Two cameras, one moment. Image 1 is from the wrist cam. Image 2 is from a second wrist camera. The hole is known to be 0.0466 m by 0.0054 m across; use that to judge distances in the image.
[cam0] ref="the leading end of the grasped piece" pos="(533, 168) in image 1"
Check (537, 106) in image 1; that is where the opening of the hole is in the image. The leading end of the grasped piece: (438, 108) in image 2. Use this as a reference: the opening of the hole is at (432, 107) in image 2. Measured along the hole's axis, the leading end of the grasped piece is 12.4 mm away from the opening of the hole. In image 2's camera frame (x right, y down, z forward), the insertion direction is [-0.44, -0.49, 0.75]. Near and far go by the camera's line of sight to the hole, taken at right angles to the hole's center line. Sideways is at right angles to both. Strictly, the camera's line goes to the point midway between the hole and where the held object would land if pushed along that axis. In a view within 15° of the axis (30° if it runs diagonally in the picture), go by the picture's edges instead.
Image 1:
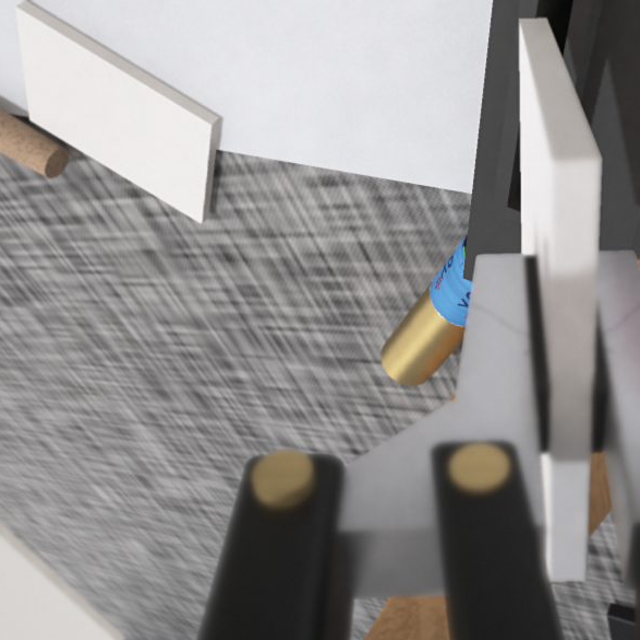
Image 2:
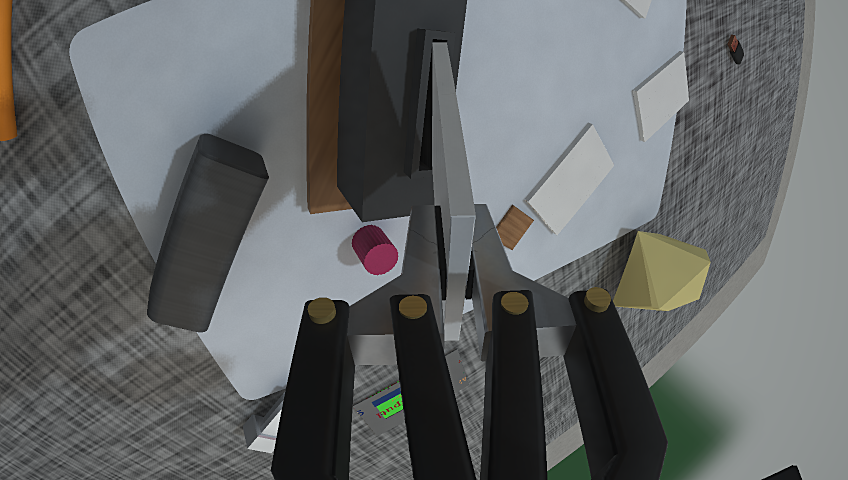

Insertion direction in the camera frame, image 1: [0.39, -0.67, 0.63]
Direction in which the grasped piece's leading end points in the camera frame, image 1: [-0.02, -0.48, 0.88]
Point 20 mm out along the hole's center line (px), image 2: (463, 122)
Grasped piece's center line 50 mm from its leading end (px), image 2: (450, 233)
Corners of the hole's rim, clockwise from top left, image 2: (432, 38), (447, 40), (432, 169), (418, 170)
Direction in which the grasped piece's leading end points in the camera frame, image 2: [-0.03, -0.78, 0.63]
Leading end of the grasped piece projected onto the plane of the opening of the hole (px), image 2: (421, 100)
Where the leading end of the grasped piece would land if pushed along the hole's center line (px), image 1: (561, 127)
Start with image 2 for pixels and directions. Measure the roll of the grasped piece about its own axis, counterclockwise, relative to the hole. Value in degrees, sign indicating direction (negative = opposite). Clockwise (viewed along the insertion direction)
12
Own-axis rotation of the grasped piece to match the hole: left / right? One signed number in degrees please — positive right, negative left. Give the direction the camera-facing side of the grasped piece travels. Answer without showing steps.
12
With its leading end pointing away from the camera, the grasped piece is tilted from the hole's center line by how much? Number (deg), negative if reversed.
12
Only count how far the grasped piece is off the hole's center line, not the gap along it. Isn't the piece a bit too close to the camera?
Yes
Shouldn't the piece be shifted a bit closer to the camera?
No
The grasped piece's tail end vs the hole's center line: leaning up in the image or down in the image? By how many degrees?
Down, 28°
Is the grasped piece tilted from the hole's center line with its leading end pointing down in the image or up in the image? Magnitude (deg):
Up, 28°
